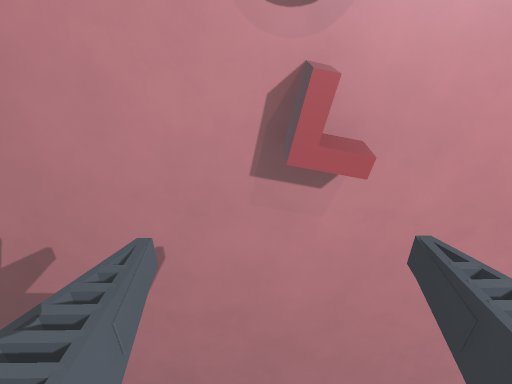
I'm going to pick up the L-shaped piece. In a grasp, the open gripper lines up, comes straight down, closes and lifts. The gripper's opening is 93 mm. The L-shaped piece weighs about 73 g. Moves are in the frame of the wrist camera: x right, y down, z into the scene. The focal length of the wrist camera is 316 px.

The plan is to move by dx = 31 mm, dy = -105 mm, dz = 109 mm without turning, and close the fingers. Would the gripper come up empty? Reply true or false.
false
